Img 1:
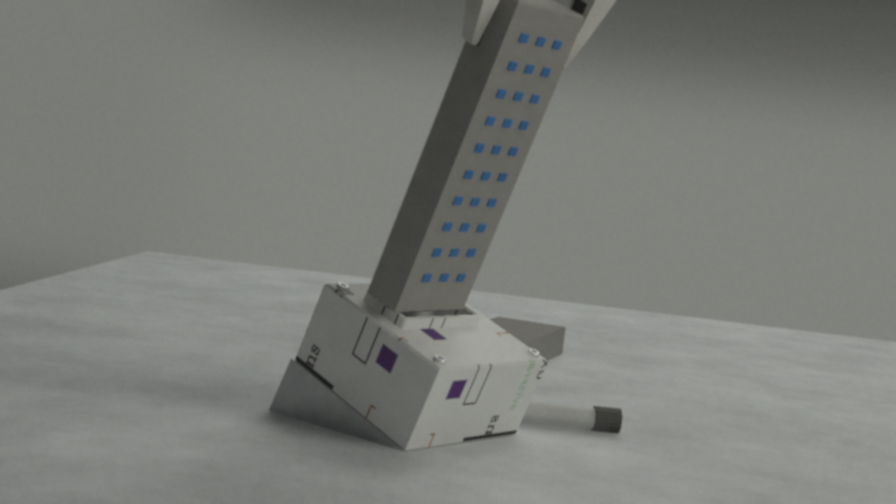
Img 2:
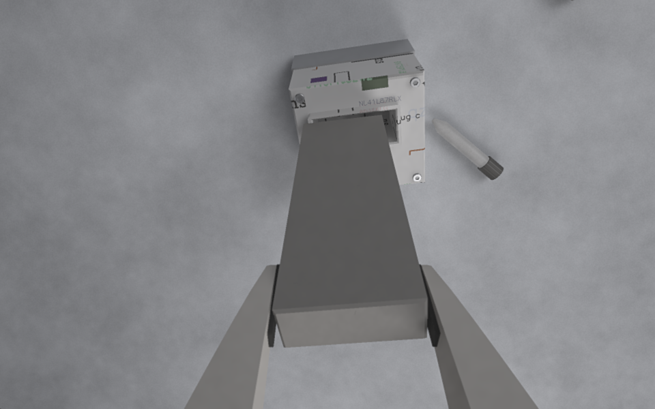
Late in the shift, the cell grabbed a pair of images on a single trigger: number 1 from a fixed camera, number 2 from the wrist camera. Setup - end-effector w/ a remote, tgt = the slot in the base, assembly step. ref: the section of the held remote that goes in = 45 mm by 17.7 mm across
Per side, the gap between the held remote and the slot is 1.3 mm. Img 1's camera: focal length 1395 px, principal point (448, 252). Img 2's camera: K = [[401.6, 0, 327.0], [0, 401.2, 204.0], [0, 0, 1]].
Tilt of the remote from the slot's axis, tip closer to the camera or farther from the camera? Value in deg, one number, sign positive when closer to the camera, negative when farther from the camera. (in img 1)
0
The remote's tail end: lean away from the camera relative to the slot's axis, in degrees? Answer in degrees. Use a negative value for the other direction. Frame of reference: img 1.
0
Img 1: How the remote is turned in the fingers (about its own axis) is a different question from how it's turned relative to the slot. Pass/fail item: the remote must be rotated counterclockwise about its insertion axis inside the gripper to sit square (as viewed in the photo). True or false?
False
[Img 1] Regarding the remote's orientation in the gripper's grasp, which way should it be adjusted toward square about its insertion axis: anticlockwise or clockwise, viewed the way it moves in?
Clockwise
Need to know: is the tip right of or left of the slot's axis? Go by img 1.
left
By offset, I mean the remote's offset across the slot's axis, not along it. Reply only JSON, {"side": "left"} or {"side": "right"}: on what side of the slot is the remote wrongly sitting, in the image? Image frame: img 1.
{"side": "left"}
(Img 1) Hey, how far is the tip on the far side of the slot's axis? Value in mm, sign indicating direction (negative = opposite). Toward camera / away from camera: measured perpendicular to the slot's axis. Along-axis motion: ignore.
-5.4
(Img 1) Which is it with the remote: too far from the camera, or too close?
Too close to the camera, 5.4 mm.
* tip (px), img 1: (415, 302)
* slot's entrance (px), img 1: (425, 303)
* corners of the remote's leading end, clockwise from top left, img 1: (369, 294), (435, 292), (459, 310), (393, 312)
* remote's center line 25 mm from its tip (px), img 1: (436, 251)
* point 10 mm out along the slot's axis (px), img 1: (434, 283)
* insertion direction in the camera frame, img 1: [-0.37, 0.88, 0.29]
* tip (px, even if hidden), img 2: (343, 133)
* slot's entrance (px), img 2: (355, 131)
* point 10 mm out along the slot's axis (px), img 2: (356, 138)
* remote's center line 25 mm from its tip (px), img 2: (344, 152)
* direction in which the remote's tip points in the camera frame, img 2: [0.02, -0.56, 0.83]
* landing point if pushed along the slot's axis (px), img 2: (343, 132)
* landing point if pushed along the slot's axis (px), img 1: (415, 303)
